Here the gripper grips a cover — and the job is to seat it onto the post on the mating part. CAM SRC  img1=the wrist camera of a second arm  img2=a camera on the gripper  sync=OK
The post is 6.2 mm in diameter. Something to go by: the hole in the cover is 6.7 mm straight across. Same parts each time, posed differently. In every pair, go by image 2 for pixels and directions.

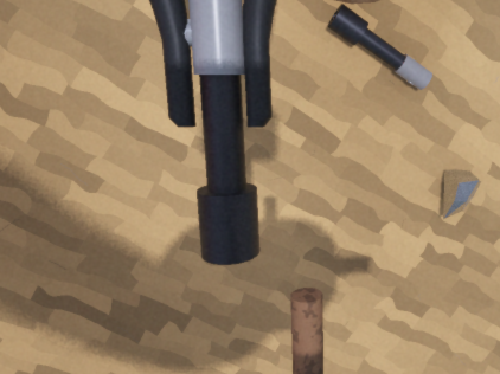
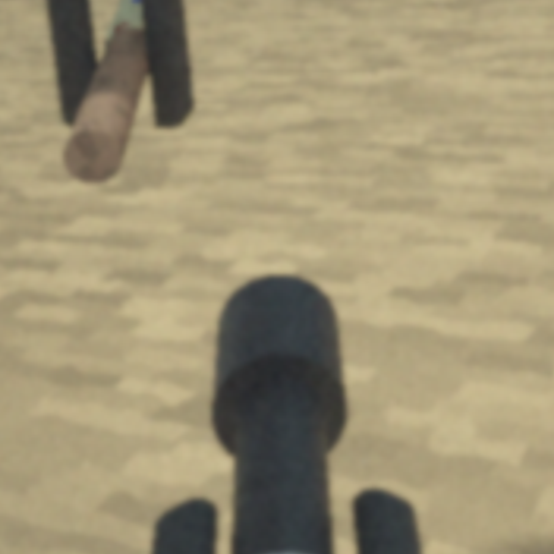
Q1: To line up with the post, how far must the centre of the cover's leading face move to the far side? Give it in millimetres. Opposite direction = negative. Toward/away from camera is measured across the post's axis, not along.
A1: -18
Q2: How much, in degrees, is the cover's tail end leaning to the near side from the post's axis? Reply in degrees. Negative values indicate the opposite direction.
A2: 0
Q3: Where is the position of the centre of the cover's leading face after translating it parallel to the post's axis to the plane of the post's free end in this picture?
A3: (278, 326)
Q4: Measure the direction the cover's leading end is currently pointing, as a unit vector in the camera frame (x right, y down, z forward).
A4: [-0.08, -0.26, 0.96]
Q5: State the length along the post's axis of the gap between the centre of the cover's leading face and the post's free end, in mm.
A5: 0 mm

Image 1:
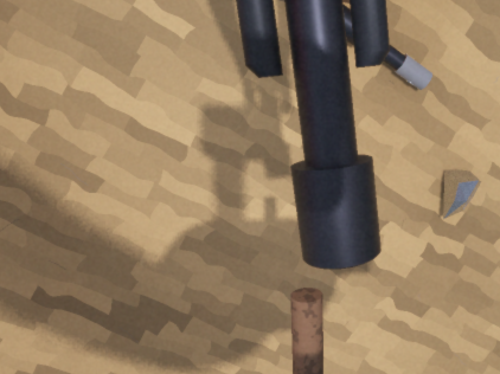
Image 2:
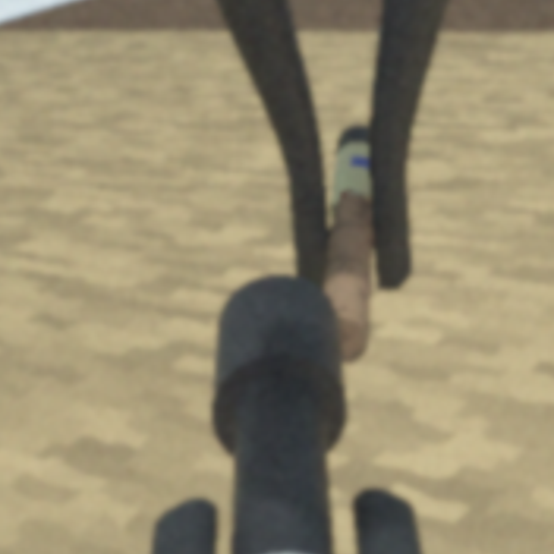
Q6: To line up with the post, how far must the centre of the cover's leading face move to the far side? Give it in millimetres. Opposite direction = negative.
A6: 8
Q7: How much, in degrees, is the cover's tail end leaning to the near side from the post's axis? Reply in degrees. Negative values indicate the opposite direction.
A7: 0
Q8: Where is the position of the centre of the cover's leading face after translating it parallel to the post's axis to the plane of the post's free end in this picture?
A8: (287, 275)
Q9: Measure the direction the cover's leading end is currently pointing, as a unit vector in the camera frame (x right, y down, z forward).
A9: [-0.08, -0.26, 0.96]
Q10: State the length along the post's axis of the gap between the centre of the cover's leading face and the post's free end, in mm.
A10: 12 mm

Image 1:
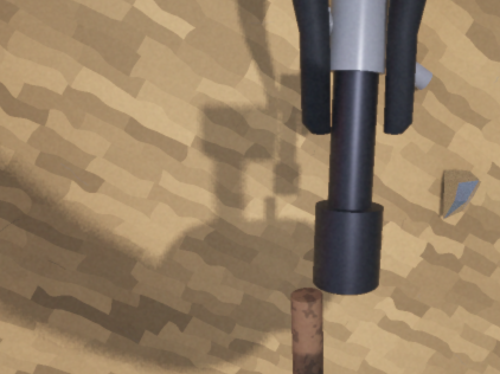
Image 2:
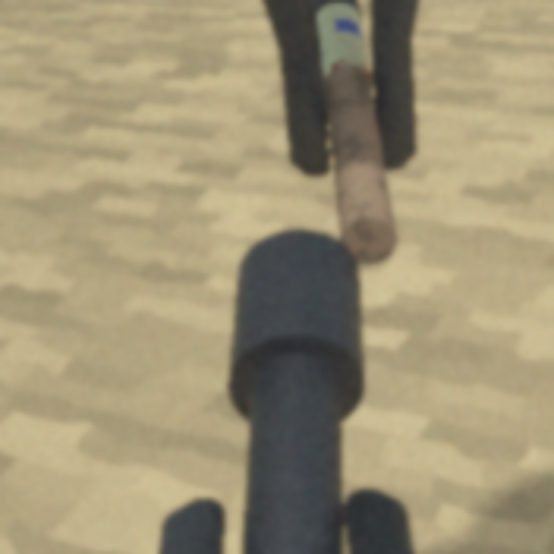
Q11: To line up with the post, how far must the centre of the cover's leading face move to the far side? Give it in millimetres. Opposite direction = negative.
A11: -3
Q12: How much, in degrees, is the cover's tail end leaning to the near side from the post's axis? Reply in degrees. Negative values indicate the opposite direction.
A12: -4
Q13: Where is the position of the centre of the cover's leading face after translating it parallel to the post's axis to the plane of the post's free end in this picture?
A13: (299, 271)
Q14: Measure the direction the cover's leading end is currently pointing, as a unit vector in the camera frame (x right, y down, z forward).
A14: [-0.03, -0.46, 0.89]
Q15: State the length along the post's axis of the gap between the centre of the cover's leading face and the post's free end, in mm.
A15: 1 mm

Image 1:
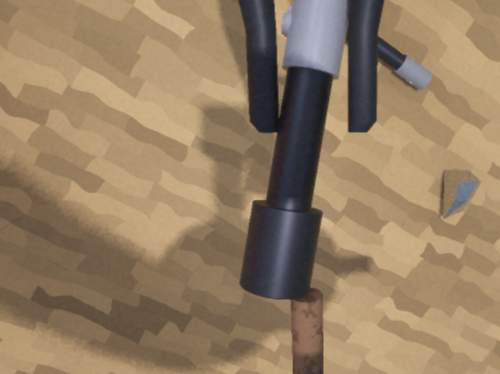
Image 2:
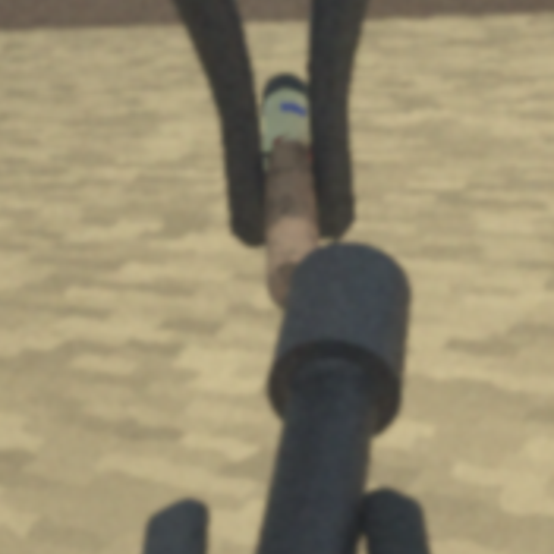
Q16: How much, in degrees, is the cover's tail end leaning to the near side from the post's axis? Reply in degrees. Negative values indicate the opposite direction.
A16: -9
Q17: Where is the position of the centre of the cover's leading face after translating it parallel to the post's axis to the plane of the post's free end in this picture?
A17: (350, 282)
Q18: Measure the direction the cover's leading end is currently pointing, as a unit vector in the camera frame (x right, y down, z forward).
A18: [0.10, -0.40, 0.91]
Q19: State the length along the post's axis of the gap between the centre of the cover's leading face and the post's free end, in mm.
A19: 2 mm

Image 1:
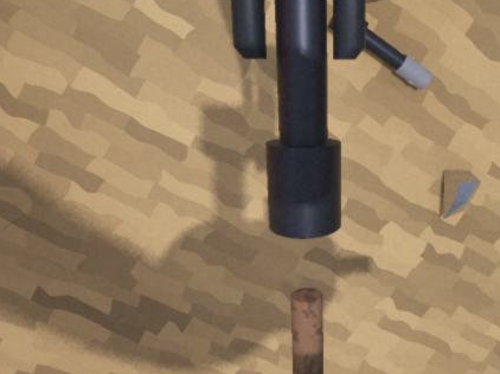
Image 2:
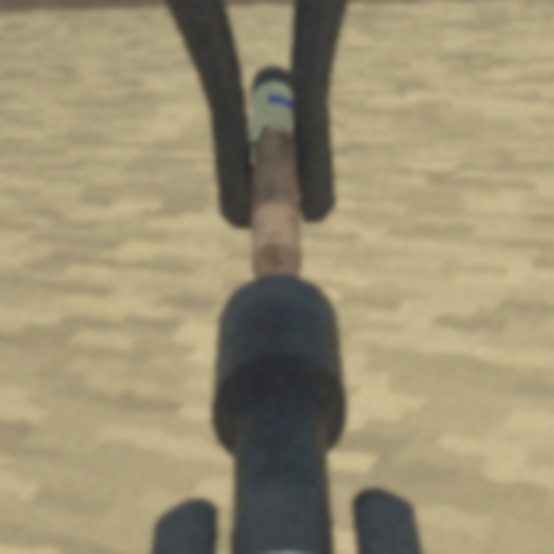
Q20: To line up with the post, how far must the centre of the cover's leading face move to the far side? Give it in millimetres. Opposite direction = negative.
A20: 0
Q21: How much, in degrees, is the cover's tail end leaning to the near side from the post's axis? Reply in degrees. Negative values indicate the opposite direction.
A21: 0
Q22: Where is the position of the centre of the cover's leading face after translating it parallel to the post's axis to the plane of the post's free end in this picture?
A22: (276, 266)
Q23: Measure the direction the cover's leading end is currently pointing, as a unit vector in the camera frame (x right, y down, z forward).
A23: [-0.08, -0.26, 0.96]
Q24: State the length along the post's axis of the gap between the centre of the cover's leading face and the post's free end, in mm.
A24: 14 mm
